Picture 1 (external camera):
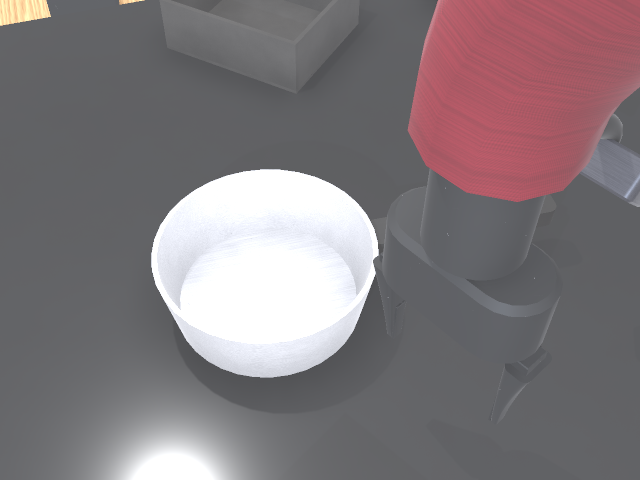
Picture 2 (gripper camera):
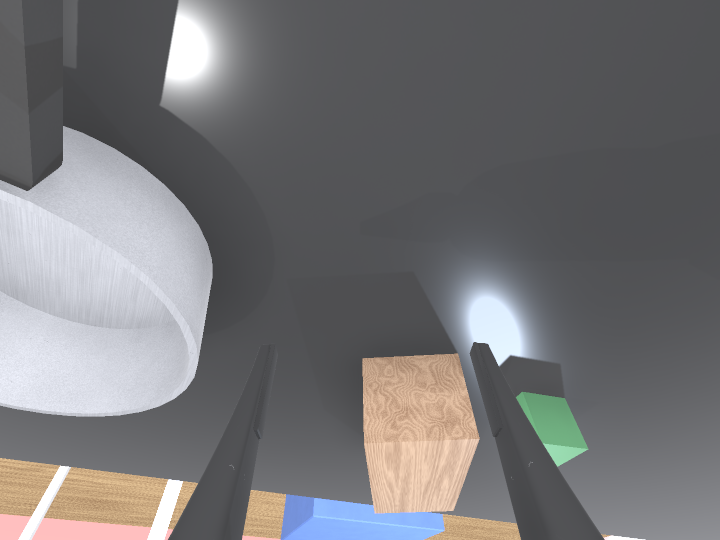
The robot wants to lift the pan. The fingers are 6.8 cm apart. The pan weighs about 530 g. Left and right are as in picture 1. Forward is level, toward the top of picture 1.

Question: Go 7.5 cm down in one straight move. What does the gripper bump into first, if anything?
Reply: The table
